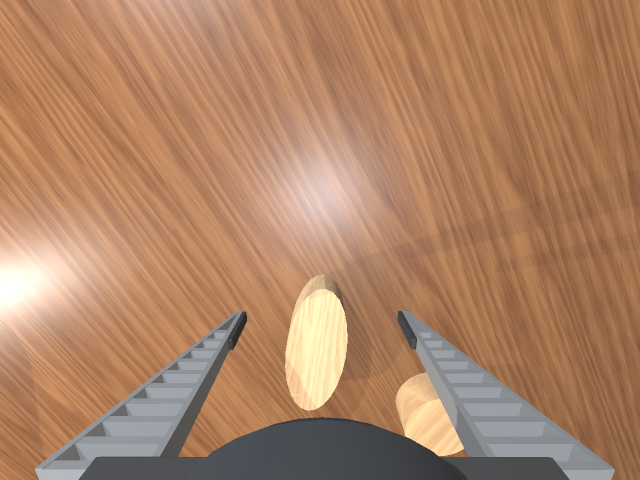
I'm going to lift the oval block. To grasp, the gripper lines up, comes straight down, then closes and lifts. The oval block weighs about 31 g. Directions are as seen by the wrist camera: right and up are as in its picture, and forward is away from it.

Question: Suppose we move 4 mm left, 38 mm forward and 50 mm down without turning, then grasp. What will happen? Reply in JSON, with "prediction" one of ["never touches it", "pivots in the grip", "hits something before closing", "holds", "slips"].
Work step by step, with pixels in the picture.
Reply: Open fingertips: [256, 373] and [375, 373]
Their height above the table: 7 mm
Way in: clear.
The fingers overlap it by 14 mm from their tips.
Width at the pads: 28 mm
Once gripped, the pads press on it about 20° from head-on.
Weight: about 31 g
Center of mass: [316, 342], 27 mm horizontally from the middle of where it's gripped
The pads can hold that.
Answer: {"prediction": "holds"}

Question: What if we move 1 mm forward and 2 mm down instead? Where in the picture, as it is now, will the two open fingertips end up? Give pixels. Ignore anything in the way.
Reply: [247, 319] and [396, 319]

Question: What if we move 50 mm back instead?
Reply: [206, 358] and [440, 358]

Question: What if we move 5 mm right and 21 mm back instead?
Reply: [245, 329] and [423, 329]
